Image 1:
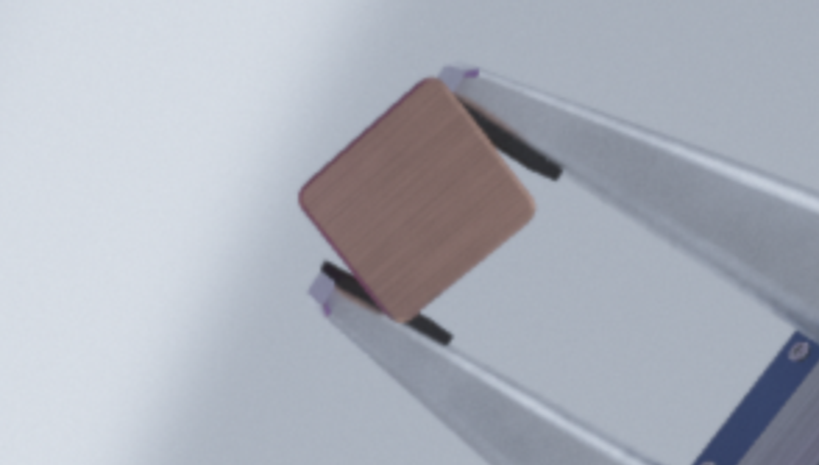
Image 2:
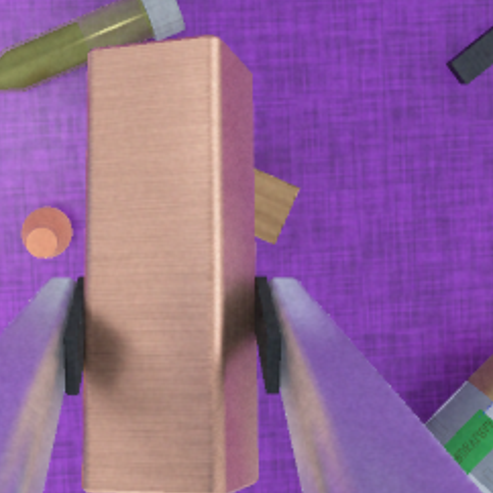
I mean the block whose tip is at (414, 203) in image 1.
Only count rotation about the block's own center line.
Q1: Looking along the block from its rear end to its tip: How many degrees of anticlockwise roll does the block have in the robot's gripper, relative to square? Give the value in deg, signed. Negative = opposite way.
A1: +19

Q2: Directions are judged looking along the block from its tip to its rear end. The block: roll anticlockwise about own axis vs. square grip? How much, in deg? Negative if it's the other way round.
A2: -19

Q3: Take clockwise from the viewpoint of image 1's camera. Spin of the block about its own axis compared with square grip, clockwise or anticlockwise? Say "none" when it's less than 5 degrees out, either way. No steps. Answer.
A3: clockwise

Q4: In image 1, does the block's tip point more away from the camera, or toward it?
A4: toward
